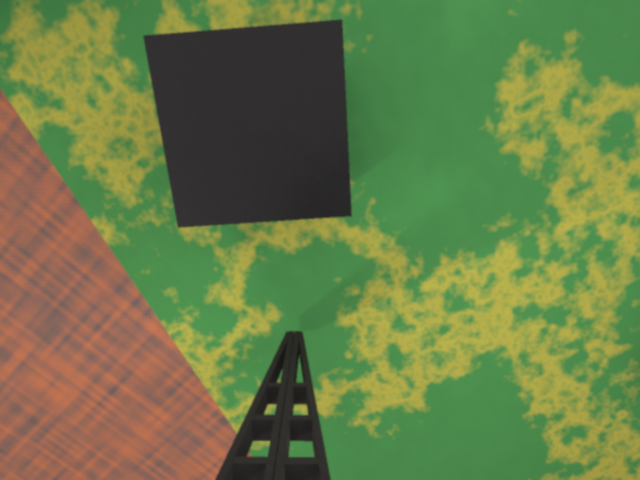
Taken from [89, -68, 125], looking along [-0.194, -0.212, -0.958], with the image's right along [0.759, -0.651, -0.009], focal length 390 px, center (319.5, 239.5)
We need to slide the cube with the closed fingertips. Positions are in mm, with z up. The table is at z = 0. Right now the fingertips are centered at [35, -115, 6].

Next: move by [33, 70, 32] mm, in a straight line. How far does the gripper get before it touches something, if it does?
About 52 mm
